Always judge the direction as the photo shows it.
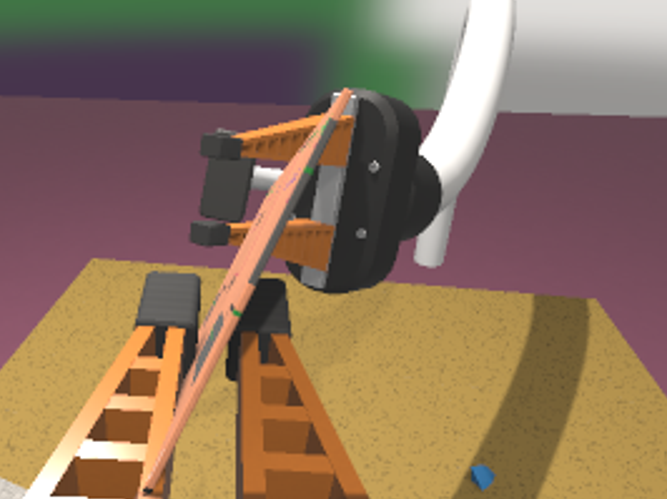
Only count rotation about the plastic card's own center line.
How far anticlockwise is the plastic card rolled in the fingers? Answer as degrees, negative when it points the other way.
-23

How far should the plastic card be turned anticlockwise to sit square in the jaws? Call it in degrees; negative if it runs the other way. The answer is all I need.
23
